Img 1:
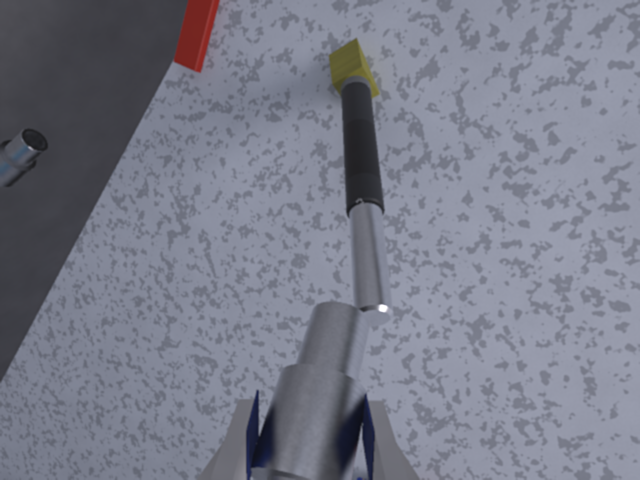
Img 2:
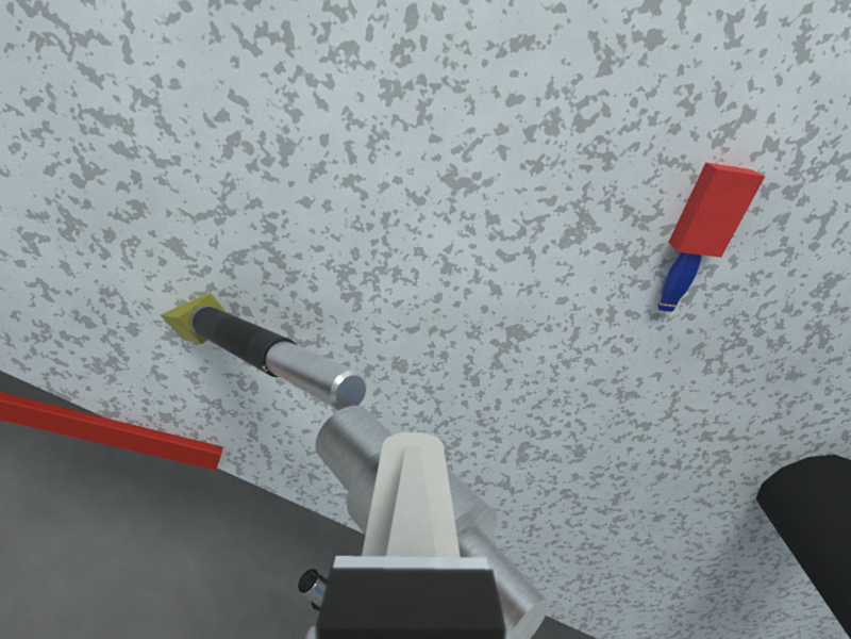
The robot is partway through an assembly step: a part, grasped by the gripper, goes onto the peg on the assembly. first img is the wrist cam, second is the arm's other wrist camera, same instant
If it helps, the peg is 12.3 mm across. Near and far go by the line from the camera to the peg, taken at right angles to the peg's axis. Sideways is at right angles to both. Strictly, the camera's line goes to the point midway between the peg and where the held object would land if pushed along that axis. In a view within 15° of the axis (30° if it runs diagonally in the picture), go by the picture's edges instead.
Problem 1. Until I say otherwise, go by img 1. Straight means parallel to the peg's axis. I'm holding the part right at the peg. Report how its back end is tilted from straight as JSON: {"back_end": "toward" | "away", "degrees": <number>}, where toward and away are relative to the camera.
{"back_end": "toward", "degrees": 2}

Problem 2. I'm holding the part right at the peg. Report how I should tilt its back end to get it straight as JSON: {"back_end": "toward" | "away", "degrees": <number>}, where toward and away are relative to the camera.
{"back_end": "away", "degrees": 2}

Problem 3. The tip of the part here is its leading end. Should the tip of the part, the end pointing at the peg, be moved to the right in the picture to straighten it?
No

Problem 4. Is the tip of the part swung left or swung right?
It's swung right.

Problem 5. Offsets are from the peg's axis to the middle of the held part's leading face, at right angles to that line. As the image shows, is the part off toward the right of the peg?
No

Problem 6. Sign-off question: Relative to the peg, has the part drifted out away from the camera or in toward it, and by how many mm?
In toward the camera, 5 mm
